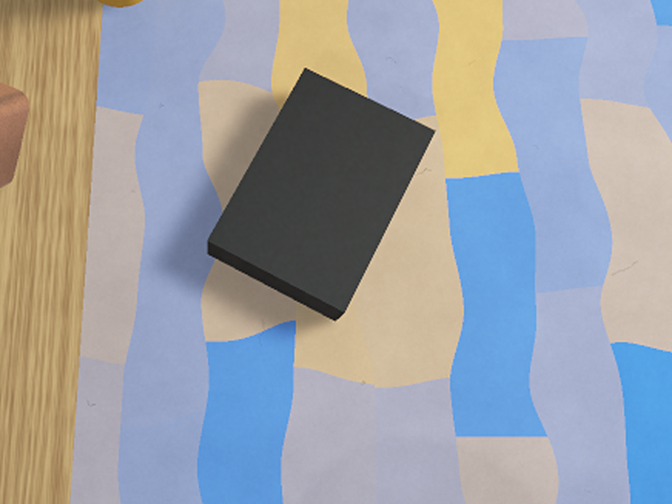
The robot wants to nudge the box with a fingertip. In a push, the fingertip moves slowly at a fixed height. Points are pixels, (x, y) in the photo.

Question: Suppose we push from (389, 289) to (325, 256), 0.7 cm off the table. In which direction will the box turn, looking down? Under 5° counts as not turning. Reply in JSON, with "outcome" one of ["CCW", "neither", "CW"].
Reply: {"outcome": "CW"}
